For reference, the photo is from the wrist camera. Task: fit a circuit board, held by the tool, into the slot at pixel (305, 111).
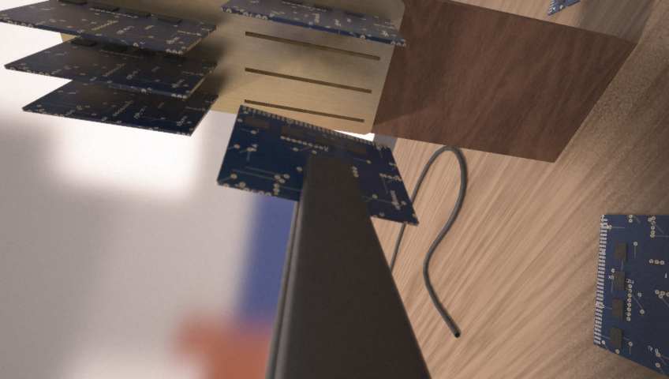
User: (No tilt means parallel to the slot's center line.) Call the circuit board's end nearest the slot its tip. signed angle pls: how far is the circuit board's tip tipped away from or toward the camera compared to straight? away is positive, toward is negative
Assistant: -2°
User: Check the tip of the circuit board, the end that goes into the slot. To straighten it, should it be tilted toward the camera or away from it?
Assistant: Away from it
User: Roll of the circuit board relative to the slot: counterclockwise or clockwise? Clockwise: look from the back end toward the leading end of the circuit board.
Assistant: clockwise
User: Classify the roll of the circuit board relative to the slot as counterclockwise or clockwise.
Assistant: clockwise
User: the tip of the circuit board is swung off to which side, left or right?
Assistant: left
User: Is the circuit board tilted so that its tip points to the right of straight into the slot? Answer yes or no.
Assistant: no
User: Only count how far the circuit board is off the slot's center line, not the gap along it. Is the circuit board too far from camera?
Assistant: No
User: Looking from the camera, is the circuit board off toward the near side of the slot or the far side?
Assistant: Near side
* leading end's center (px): (319, 127)
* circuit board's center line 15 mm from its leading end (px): (320, 146)
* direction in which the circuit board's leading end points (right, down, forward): [-0.08, -0.64, 0.76]
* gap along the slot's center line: 45 mm
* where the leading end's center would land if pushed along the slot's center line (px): (321, 90)
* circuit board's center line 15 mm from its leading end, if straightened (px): (318, 144)
